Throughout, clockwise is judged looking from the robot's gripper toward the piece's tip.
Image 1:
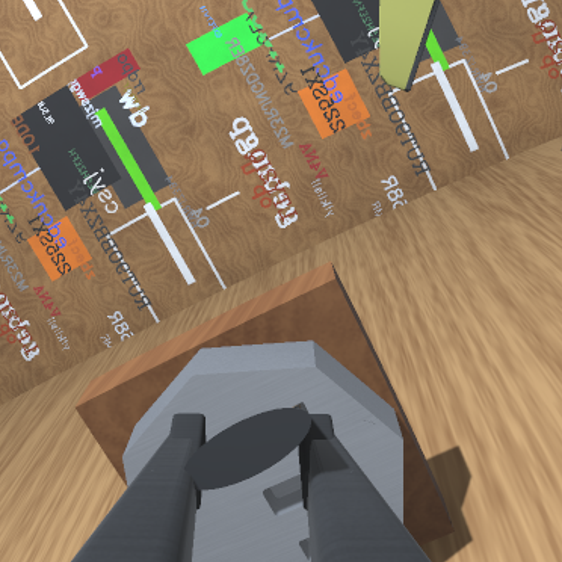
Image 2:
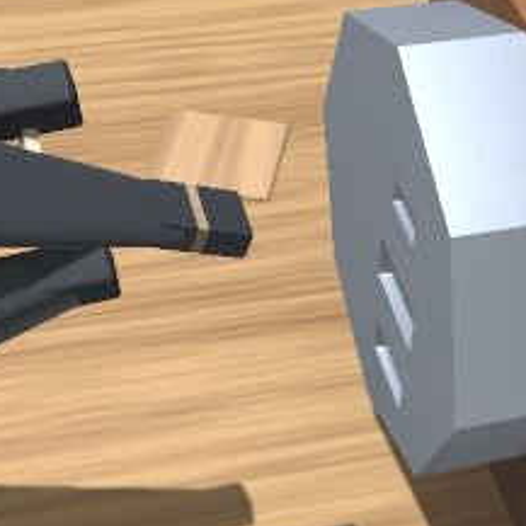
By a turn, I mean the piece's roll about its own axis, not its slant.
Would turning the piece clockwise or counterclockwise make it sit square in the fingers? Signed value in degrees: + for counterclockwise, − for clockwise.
-29
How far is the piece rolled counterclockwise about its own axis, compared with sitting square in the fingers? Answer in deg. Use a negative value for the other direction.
+29
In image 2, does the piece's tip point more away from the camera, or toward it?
Away
